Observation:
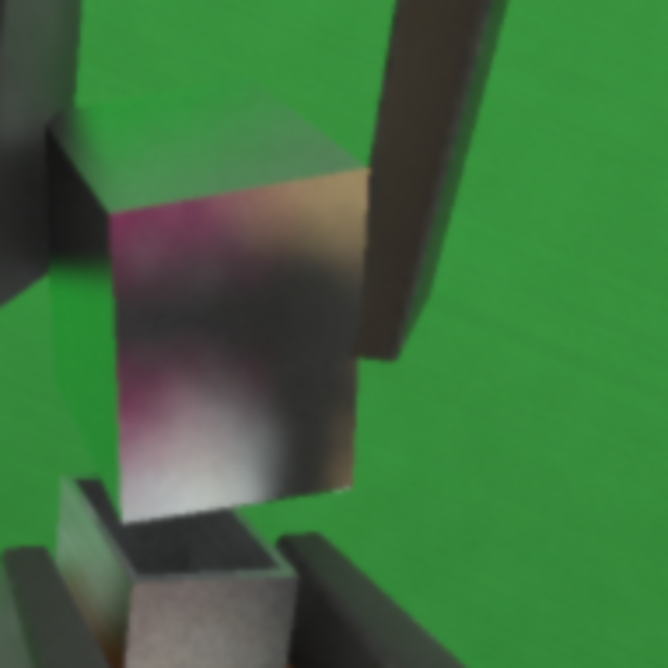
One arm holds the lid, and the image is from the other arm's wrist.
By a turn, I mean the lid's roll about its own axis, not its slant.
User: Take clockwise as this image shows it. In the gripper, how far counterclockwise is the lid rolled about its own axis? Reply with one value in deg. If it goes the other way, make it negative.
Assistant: 28
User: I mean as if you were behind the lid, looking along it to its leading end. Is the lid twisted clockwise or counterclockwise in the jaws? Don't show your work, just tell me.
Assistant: Counterclockwise
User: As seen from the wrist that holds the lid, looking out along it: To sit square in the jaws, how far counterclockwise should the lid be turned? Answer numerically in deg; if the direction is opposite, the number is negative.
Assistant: -28
